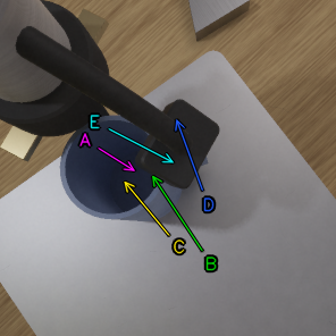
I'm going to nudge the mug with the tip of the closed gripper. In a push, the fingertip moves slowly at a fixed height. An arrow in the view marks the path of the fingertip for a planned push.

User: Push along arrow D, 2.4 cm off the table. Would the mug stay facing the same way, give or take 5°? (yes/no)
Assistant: no
